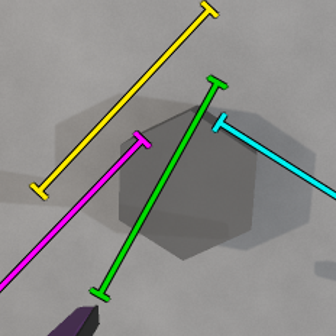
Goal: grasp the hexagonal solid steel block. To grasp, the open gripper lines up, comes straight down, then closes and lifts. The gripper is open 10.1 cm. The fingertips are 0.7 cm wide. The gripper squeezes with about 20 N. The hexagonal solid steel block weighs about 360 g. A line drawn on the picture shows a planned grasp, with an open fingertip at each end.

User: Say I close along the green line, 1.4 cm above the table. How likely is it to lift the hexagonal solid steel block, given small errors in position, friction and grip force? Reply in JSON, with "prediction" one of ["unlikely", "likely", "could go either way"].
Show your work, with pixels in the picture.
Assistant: Open fingertips: (99, 294) and (217, 82)
Way in: clear.
The fingers overlap it by 0.5 cm from their tips.
Width at the pads: 5.1 cm
Once gripped, the pads press on it head-on.
Weight: about 360 g
Center of mass: (190, 180), 1.0 cm horizontally from the middle of where it's gripped
The pads can hold that.
Answer: {"prediction": "likely"}
